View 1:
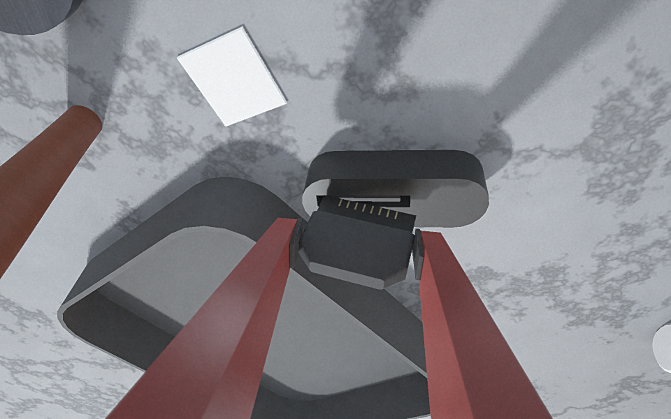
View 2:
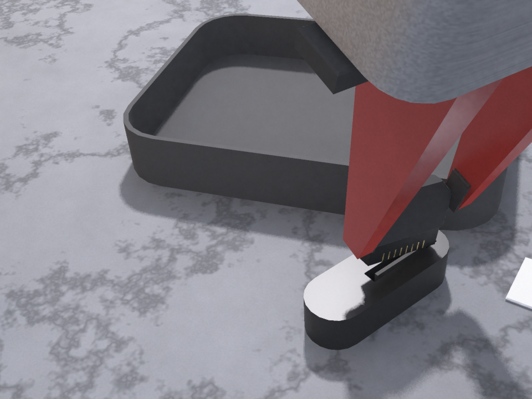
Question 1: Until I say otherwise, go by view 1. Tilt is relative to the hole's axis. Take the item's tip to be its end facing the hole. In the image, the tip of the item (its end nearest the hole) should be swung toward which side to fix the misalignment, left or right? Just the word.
left
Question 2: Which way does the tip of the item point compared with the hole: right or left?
Right
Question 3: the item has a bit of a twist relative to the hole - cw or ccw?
cw
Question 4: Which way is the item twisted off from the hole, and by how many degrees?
Clockwise, 6.3°
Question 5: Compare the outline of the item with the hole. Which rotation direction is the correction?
Counterclockwise
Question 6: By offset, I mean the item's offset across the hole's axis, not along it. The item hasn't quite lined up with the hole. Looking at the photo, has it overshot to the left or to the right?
It has overshot to the right.
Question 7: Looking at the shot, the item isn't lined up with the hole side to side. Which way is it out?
Right
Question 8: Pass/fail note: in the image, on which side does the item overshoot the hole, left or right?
Right
